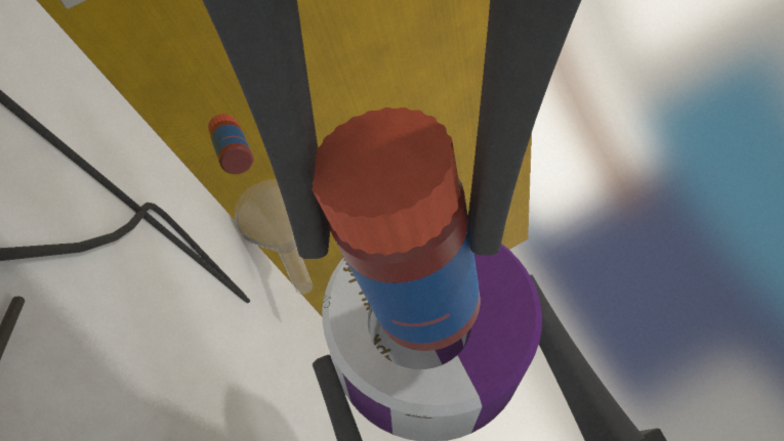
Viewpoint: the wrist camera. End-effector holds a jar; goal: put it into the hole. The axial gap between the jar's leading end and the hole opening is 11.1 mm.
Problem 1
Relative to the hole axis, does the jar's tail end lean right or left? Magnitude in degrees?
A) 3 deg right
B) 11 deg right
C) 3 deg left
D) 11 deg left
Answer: D
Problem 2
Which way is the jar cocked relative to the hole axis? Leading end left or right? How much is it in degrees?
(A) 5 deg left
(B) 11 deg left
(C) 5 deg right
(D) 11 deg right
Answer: D
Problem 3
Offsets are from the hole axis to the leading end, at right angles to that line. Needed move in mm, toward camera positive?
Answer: -0.6 mm
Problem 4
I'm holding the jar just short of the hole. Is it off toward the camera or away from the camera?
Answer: It's off toward the camera.
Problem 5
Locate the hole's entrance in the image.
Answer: x=419, y=319
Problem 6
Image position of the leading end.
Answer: x=428, y=305
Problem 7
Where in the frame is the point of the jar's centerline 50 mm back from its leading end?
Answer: x=391, y=194
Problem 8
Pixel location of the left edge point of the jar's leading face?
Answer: x=385, y=306
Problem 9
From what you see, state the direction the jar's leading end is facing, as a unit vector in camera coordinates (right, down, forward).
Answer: [0.19, 0.54, 0.82]
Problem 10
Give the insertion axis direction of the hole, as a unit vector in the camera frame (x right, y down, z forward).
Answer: [0.00, 0.55, 0.84]
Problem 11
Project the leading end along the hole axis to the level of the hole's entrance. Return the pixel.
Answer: x=427, y=322
